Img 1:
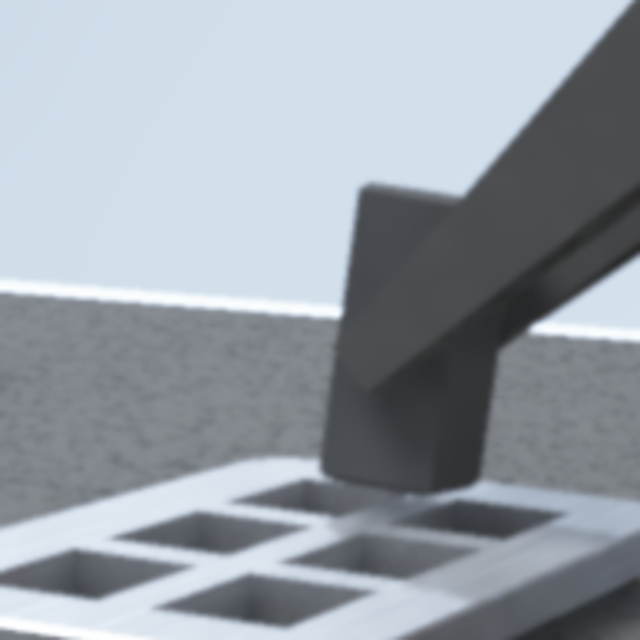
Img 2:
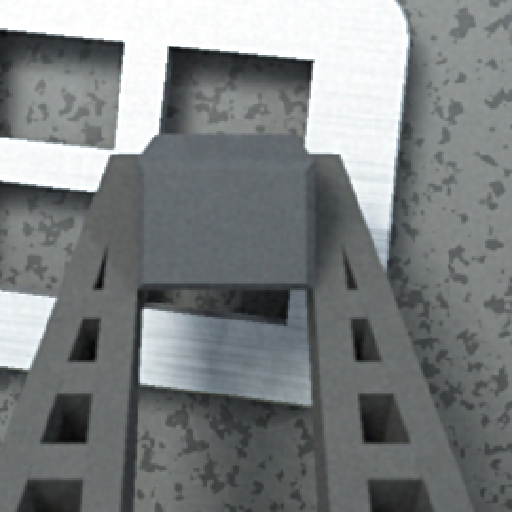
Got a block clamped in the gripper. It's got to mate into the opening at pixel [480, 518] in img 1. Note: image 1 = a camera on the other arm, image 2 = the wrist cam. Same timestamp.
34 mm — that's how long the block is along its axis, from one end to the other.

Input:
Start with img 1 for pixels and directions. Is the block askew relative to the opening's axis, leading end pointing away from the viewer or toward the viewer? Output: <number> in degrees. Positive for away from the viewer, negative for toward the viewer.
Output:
-4

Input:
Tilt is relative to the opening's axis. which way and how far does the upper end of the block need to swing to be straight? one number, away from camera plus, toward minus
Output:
-4°

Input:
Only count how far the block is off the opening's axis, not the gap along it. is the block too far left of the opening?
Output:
yes

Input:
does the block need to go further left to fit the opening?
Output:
no

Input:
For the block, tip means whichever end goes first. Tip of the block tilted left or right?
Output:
Left

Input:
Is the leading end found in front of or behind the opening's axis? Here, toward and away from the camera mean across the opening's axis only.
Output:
behind

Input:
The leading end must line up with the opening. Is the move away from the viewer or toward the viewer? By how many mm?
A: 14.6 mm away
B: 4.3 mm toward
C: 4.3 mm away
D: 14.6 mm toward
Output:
B

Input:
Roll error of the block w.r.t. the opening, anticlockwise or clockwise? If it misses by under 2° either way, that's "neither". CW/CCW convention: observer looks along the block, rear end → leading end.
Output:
anticlockwise

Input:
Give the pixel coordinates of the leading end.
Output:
(399, 484)

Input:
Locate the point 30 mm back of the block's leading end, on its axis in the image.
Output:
(437, 225)

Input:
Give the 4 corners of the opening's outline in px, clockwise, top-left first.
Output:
(383, 524), (457, 498), (572, 513), (504, 540)

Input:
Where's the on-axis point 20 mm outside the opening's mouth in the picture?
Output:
(488, 344)

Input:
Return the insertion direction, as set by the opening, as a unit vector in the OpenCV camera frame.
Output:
[-0.08, 0.98, 0.20]

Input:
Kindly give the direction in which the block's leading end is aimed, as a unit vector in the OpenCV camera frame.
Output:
[-0.16, 0.98, 0.11]

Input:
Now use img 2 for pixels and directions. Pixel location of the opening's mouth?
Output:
(218, 261)

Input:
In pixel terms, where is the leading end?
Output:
(225, 184)

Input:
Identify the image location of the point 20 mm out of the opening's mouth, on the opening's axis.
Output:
(200, 282)

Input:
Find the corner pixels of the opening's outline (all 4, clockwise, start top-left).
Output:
(151, 197), (298, 213), (287, 326), (140, 308)

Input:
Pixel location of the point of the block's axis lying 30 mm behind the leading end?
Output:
(225, 221)

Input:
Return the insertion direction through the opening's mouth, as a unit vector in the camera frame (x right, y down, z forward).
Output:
[0.10, 0.01, 0.99]

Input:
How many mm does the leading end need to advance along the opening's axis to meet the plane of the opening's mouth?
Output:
2.7 mm

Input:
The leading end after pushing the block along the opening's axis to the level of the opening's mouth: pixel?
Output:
(227, 183)

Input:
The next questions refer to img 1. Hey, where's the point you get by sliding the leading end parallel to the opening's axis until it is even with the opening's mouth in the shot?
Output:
(398, 507)

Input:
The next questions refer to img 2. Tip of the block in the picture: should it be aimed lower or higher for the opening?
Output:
lower

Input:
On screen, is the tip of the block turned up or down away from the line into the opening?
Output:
up
